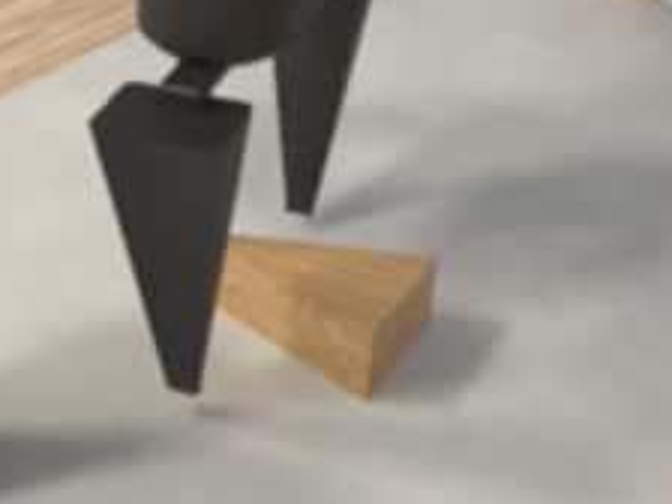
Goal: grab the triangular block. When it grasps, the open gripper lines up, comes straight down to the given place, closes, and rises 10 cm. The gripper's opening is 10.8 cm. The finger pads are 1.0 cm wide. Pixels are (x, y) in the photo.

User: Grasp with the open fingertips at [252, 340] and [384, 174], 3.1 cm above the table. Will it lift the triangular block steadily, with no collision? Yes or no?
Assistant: No
